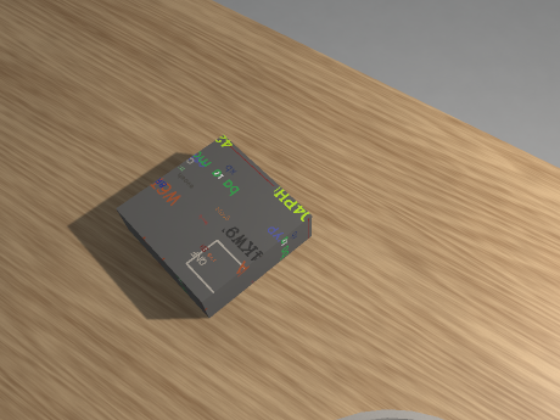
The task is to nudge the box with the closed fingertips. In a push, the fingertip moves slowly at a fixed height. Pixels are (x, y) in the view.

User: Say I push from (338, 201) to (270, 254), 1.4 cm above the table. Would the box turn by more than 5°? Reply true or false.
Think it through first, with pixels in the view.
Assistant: In the view, it goes mostly left.
The center of mass is at (216, 222).
The push's line passes below the center of mass.
Pushing left, below the center of mass, turns it clockwise.
Answer: true
